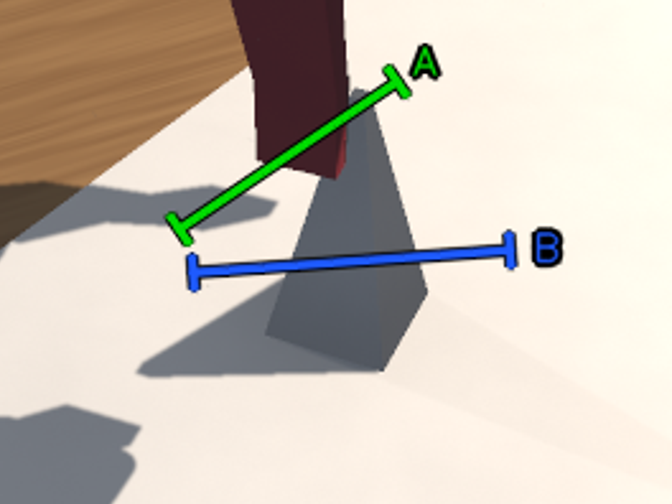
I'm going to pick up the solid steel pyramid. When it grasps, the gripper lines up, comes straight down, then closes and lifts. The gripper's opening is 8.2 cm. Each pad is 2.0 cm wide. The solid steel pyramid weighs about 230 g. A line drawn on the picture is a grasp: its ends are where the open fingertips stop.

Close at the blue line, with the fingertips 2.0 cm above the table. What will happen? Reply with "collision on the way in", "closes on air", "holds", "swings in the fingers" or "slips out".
holds
